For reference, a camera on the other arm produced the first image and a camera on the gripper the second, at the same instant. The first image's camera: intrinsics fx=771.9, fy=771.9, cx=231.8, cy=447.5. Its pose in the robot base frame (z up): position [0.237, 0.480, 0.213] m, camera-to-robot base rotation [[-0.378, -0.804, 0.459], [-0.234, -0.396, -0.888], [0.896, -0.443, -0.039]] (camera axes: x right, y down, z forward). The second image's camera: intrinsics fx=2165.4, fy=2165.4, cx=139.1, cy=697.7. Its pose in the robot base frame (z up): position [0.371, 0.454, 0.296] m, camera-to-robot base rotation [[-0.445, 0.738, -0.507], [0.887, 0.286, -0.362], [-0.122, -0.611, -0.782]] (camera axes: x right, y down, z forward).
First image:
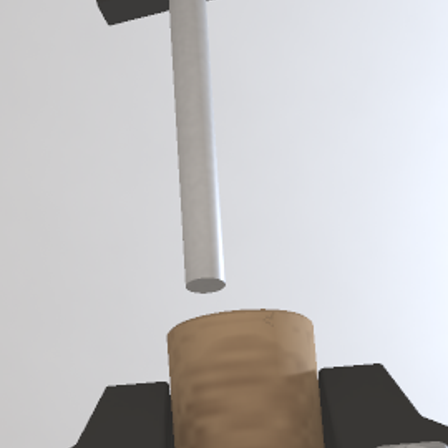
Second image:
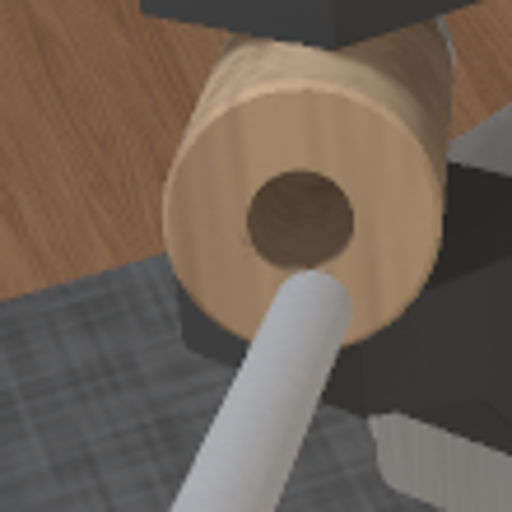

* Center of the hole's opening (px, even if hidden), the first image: (239, 328)
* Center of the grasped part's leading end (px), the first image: (205, 285)
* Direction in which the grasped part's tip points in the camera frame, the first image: [0.07, 0.98, -0.18]
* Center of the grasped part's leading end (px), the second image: (313, 308)
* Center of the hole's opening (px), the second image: (300, 223)
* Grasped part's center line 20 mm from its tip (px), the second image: (246, 459)
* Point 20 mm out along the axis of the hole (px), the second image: (267, 358)
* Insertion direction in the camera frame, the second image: [0.14, -0.51, 0.85]
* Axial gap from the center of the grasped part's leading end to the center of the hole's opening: 4.8 mm
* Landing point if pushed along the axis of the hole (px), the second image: (319, 277)
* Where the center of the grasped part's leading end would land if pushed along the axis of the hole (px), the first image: (209, 329)

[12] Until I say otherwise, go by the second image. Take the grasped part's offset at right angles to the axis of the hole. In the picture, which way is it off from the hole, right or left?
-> right

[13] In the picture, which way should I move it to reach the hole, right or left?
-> left

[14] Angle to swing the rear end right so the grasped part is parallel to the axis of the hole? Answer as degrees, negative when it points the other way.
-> 5

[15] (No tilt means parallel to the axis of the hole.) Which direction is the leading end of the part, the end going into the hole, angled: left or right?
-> right

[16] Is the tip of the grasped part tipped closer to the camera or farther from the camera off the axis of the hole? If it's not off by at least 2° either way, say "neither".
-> neither

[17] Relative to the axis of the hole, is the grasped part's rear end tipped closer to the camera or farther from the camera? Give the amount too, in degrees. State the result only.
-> Farther, 1°

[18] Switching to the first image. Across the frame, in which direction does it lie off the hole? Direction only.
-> left

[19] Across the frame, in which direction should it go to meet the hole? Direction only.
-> right
